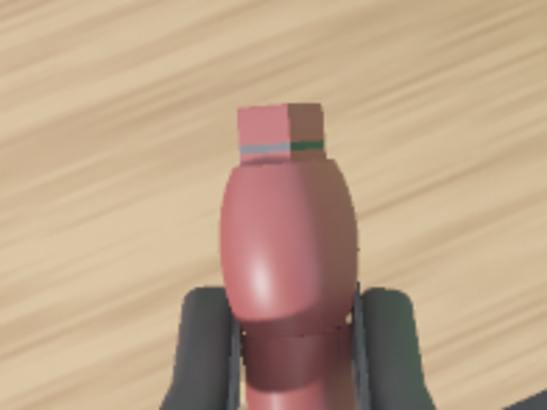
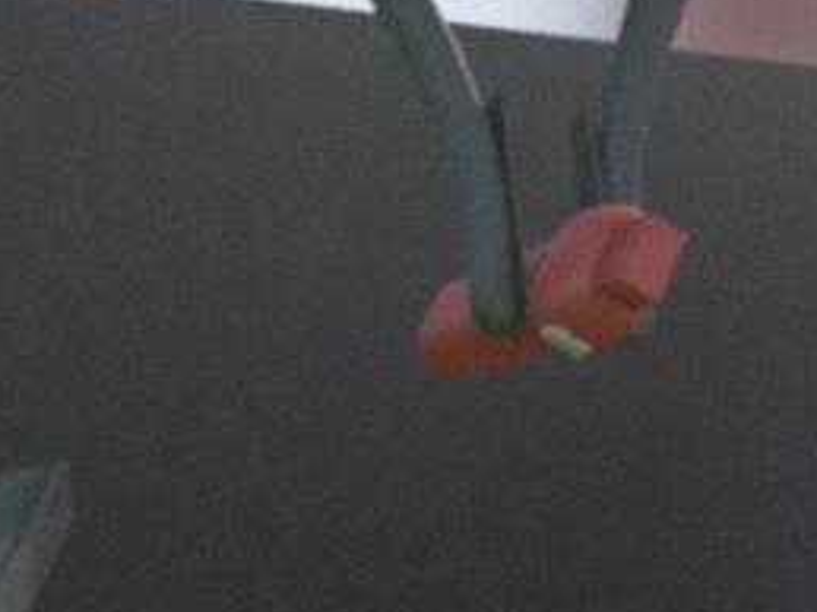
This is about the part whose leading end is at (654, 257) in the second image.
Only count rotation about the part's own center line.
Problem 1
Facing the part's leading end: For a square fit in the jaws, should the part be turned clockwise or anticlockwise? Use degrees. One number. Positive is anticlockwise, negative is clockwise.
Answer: 24
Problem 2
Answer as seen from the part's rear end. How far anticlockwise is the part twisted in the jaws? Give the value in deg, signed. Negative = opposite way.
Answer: 24
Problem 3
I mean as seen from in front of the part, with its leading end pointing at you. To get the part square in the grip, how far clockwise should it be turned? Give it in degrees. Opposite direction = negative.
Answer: -24
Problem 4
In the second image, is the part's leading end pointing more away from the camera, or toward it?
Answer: toward
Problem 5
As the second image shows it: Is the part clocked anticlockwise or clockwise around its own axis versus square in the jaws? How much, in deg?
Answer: clockwise, 24°
